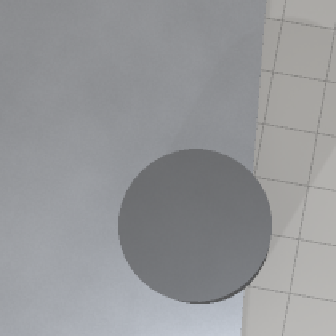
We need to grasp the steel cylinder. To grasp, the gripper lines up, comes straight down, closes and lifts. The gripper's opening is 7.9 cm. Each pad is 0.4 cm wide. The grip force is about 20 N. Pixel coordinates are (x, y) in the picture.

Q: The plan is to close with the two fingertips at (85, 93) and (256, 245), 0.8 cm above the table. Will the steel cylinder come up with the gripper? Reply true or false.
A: false
